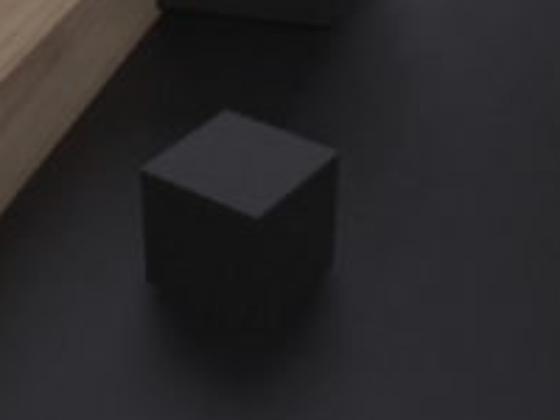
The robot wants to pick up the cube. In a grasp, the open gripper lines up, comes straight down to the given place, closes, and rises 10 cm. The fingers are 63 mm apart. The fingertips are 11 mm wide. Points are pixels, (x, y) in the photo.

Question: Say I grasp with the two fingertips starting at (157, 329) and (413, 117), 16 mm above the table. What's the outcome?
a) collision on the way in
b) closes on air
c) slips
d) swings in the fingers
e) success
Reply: e
